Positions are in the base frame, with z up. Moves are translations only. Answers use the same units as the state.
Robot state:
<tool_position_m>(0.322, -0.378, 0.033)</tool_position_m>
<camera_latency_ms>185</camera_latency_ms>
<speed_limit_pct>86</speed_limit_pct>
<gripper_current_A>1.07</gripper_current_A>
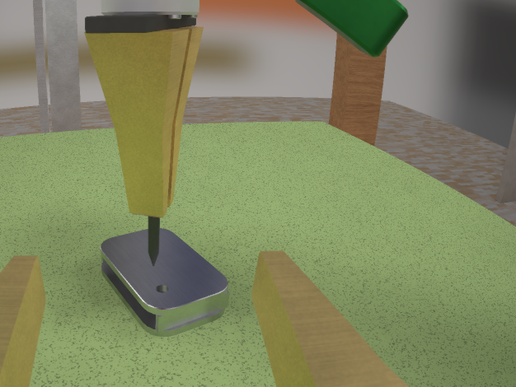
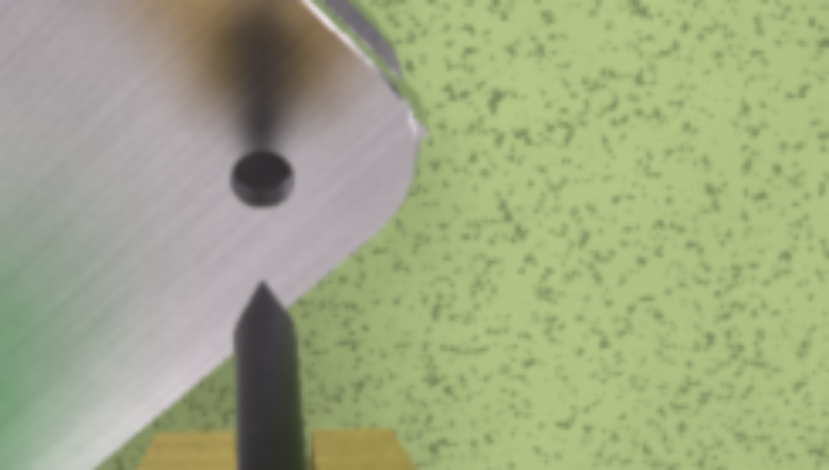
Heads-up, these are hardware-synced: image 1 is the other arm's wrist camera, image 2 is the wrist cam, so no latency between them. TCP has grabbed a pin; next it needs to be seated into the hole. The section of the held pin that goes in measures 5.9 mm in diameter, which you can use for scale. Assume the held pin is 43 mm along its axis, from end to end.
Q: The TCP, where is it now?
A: (0.322, -0.378, 0.033)
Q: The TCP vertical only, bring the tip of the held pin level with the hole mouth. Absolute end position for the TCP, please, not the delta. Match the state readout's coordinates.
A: (0.322, -0.378, 0.019)
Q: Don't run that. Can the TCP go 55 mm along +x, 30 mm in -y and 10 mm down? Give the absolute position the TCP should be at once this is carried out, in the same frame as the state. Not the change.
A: (0.377, -0.408, 0.023)
